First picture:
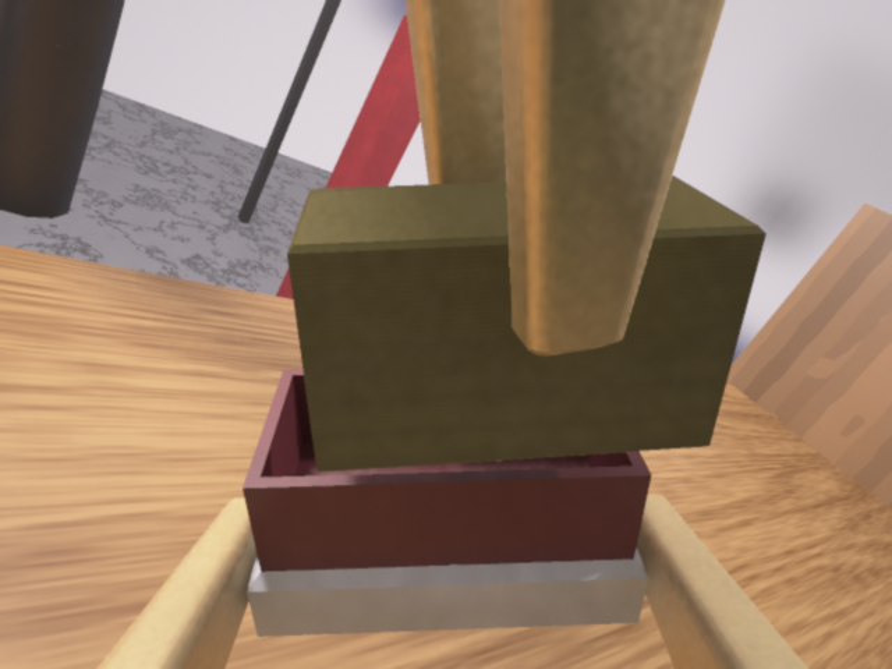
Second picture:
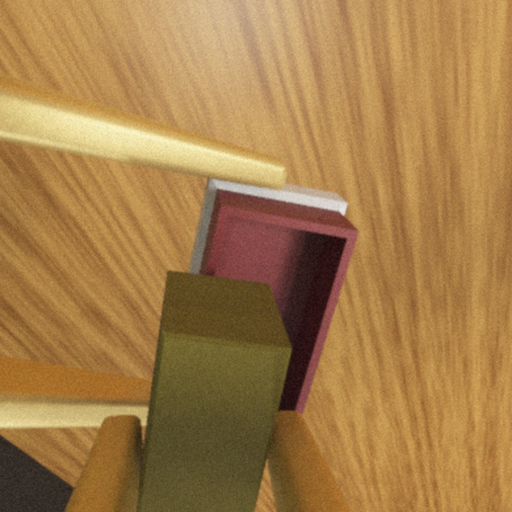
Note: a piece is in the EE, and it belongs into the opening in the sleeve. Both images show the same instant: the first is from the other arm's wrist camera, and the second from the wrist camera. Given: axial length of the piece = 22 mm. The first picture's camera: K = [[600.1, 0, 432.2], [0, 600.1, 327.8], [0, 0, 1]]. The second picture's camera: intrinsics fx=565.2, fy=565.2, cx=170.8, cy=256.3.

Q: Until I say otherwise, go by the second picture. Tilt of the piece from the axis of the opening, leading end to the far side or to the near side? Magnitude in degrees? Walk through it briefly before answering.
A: If it were straight, the piece would be seen about 31° from end-on
It's seen about 31° from end-on
Its rear end leans 31 - 31 = 0°
Answer: 0 deg
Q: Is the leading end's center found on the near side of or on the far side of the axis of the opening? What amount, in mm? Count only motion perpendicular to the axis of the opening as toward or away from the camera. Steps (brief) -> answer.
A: The second picture: leading end at x=200, y=376, opening at x=259, y=335
The first picture: leading end at x=501, y=411, opening at x=443, y=415
Let g be the gap along the axis, d the offset away from the second picture's camera, and s the offset to the right in the second picture
s ≈ -10.8 mm
In the second picture it looks 4.3 mm out along the axis: 0.47 g + 0.88 d + 0.1 s = 4.3
In the first picture it looks 0.4 mm out along the axis: 0.8 g + 0.22 d + 0.56 s = 0.4
Solving: g = 7.5 mm, d = 2.1 mm
Answer: Far side, 2.1 mm
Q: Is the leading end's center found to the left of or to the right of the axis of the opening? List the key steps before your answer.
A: Leading end at x=200, y=376, opening at x=259, y=335
Gap along the axis ≈ 7.5 mm
Pushed straight in, it lands at x=200, y=354
Its miss has a component of 61.4 px left
Scale that way ≈ 5.67 px/mm
Offset = 61.4 / 5.67 = 10.8 mm
Answer: Left
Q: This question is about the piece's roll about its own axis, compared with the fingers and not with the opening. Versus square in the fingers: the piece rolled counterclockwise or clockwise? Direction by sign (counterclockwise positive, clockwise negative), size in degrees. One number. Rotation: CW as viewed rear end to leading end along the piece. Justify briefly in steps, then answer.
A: Across its leading end, its midline runs from x=156, y=370 to x=245, y=382
Square in the fingers, that would run from x=156, y=377 to x=245, y=375
So it's rolled about 10° clockwise
Answer: -10
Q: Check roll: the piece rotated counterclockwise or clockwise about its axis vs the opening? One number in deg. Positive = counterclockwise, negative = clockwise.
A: 3
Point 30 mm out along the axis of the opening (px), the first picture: x=441, y=170
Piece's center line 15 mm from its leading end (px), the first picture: x=508, y=277
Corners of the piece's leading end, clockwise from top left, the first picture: x=334, y=380, x=640, y=363, x=700, y=447, x=323, y=472
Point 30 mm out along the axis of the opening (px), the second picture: x=287, y=446
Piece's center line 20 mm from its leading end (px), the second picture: x=203, y=456
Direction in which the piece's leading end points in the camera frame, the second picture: [0.03, -0.33, 0.94]
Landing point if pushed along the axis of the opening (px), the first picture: x=498, y=466
